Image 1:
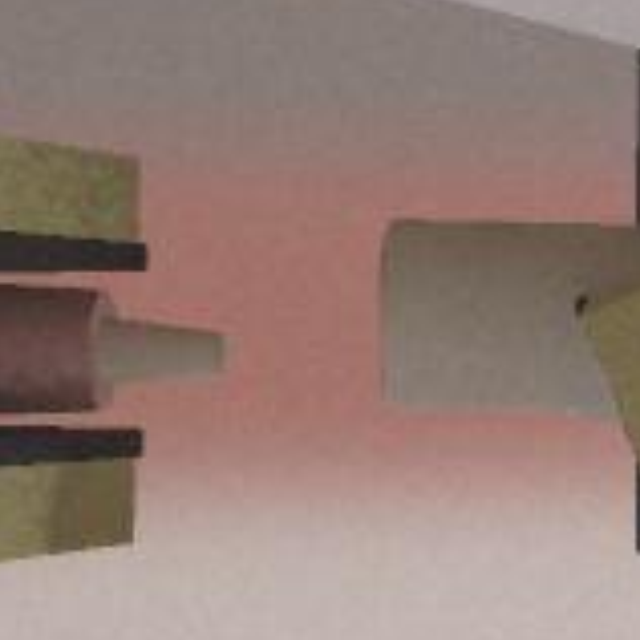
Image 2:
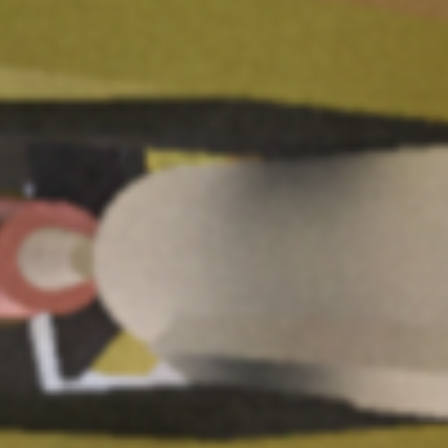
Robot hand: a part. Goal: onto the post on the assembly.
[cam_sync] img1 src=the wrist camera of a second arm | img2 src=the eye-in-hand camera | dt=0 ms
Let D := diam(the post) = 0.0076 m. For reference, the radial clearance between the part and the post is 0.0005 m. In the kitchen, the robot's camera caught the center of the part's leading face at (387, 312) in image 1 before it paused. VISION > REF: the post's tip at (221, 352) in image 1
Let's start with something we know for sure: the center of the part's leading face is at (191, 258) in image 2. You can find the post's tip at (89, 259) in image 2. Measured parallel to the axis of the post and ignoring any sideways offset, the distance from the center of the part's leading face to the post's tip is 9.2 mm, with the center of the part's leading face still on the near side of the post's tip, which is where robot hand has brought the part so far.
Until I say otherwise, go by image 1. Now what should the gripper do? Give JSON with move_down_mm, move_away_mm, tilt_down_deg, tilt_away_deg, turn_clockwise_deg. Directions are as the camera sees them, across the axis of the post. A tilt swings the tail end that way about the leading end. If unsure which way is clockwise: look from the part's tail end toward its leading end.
{"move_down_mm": 2.4, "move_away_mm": 0.0, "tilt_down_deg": 0, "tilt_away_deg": 0, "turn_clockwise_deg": 0}
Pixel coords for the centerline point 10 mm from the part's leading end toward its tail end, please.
(564, 315)
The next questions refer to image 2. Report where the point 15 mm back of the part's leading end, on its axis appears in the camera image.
(303, 259)
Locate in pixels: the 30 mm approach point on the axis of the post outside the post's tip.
(305, 261)
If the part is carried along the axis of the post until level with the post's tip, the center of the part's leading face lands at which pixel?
(132, 258)
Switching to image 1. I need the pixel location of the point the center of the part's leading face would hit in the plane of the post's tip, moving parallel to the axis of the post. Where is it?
(221, 309)
